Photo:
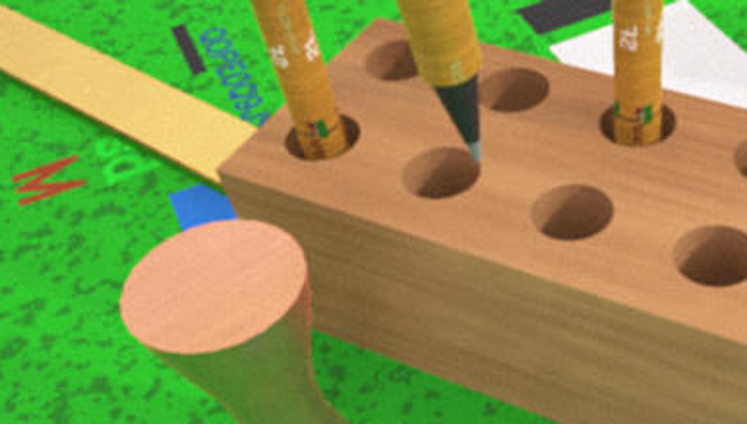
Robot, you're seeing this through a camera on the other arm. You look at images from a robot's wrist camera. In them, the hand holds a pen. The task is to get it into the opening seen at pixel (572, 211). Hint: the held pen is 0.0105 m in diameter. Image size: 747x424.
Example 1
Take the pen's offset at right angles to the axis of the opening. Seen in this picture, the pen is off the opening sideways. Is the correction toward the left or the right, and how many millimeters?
Toward the right, 17 mm

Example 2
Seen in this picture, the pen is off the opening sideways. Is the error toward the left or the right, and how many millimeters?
Toward the left, 17 mm

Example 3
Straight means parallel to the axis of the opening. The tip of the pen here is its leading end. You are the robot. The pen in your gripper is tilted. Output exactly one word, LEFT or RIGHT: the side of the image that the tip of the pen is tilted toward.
RIGHT

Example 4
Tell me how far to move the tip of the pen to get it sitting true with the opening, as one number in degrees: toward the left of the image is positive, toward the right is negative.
5°

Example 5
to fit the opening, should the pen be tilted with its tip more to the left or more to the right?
left

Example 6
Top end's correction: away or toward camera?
away

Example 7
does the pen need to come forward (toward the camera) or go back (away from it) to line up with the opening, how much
back, 12 mm

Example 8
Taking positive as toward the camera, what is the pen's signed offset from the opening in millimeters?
+12 mm

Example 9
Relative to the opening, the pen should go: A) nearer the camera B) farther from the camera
B
